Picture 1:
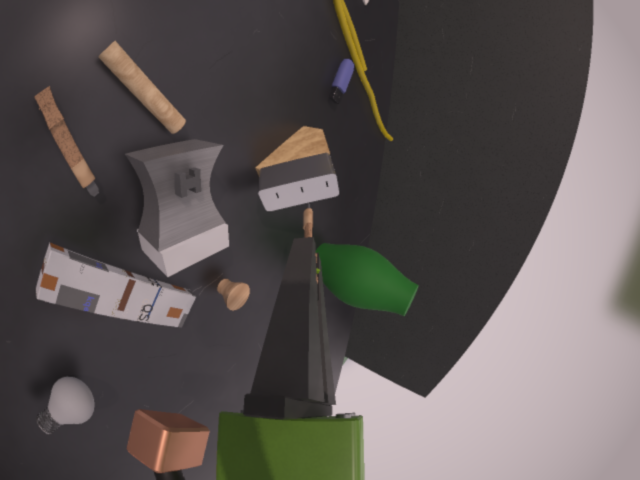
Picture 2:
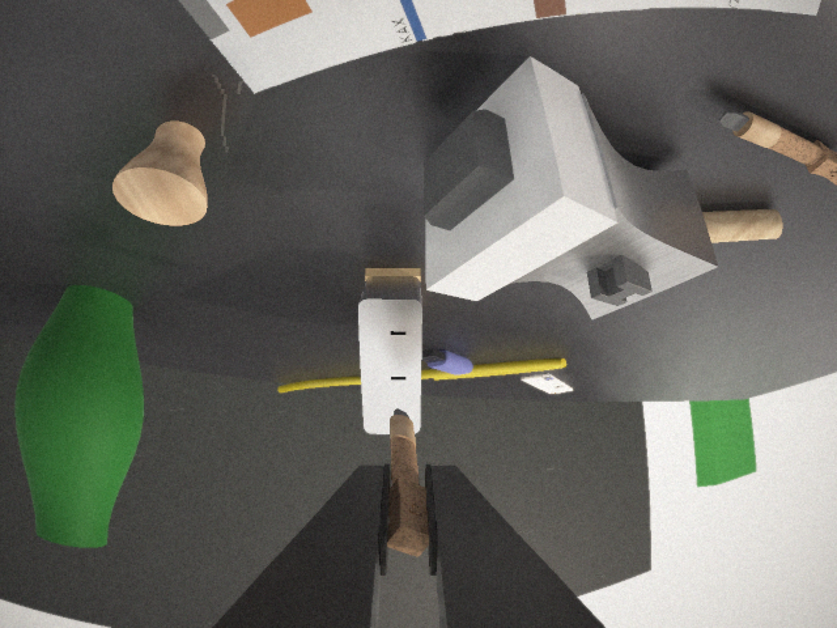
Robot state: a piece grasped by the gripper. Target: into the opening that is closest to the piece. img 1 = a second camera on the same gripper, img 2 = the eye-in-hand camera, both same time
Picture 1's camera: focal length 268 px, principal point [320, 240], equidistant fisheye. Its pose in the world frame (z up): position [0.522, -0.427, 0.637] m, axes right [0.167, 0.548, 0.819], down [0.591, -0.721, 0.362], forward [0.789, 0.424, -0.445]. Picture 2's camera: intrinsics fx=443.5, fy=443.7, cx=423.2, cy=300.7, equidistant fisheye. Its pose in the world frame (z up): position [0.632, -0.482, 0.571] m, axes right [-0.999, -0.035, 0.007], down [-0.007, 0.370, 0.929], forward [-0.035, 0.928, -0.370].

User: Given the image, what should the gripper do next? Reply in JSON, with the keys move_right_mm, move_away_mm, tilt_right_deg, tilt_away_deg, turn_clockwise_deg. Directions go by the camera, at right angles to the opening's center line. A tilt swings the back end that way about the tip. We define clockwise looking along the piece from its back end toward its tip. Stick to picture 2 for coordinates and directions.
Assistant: {"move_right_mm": -1.2, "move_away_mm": -2.3, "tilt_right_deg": -2, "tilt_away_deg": 5, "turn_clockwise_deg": -30}

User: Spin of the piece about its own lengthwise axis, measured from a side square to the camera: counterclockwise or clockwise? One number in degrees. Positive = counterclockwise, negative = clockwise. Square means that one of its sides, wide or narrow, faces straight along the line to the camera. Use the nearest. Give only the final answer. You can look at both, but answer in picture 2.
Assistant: -32

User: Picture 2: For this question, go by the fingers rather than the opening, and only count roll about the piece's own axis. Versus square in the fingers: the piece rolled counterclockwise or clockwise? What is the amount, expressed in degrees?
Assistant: clockwise, 29°
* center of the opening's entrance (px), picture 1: [302, 189]
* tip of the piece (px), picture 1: [307, 204]
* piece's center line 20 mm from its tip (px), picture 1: [308, 229]
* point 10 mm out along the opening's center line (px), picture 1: [303, 200]
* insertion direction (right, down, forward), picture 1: [-0.14, -0.78, 0.61]
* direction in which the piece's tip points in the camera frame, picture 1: [-0.04, -0.77, 0.64]
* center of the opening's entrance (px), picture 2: [398, 378]
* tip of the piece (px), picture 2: [401, 410]
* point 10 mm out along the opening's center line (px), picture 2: [397, 394]
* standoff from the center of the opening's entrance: 15.6 mm
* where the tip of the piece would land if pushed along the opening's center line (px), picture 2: [401, 384]
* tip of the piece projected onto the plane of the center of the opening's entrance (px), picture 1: [305, 187]
